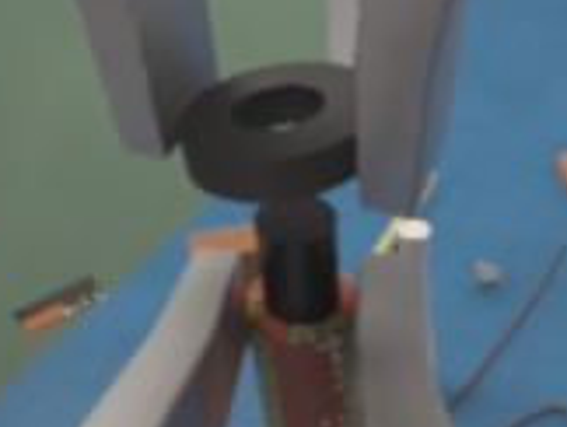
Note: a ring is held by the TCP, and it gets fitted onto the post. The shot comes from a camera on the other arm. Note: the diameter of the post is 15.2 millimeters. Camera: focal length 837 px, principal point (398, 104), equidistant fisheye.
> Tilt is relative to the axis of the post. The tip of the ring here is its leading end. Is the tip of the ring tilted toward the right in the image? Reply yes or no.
yes
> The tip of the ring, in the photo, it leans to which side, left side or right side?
right
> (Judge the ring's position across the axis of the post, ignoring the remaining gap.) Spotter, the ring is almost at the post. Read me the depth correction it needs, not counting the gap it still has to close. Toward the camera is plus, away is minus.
-2.4 mm
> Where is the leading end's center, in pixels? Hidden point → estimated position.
(285, 147)
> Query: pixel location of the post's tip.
(294, 217)
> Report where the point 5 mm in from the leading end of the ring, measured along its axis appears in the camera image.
(280, 121)
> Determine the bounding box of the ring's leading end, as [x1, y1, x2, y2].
[187, 99, 386, 205]
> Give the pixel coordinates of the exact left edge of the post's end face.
(253, 220)
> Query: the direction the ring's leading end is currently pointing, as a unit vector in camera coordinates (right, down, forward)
[0.10, 0.88, 0.46]
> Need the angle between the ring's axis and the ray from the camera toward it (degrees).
61°
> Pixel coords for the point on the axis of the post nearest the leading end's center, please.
(288, 139)
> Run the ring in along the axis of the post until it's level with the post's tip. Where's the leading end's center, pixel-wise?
(292, 225)
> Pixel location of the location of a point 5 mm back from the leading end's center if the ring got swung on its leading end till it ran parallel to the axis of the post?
(283, 121)
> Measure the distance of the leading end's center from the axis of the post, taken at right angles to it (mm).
2.5 mm
